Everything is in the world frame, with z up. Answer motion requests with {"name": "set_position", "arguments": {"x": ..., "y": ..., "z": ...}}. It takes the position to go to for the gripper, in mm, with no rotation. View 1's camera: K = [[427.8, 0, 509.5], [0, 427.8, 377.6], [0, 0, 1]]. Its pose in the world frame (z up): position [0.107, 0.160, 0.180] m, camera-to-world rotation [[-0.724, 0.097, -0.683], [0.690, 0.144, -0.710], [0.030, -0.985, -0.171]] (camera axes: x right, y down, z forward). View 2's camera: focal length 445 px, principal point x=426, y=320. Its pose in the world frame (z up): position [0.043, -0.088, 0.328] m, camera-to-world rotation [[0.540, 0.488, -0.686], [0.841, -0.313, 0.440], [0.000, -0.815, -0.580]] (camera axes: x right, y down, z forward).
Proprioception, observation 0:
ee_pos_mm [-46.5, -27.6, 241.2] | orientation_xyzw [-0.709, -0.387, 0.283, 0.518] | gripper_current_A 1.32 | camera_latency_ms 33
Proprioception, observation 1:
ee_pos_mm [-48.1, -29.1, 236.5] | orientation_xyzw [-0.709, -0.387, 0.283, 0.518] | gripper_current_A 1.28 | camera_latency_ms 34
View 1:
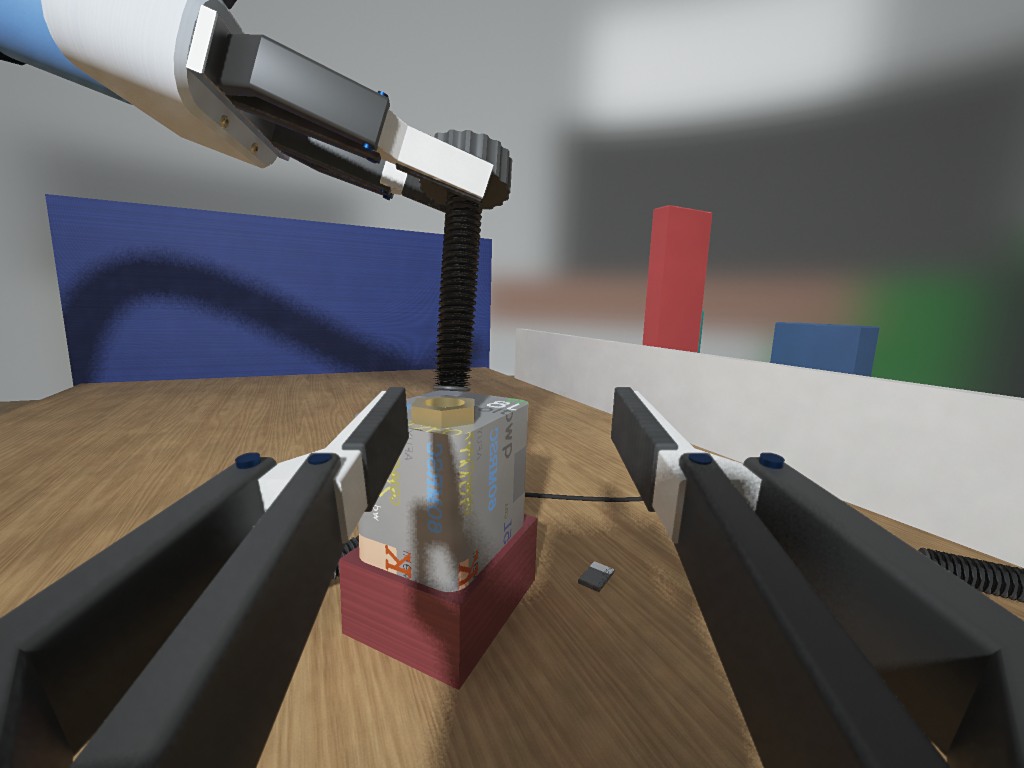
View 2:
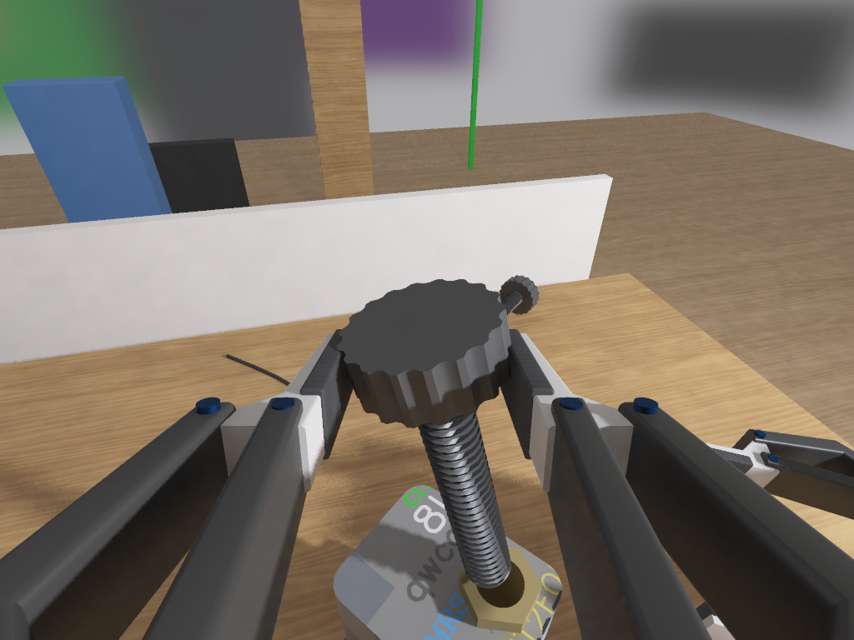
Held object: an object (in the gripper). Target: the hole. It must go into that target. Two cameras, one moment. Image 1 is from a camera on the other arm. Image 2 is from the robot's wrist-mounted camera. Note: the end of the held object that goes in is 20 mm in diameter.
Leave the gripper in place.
{"name": "set_position", "arguments": {"x": -48.1, "y": -29.1, "z": 236.5}}
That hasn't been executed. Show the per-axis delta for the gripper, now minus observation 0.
[-1.6, -1.5, -4.7]
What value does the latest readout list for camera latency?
34 ms
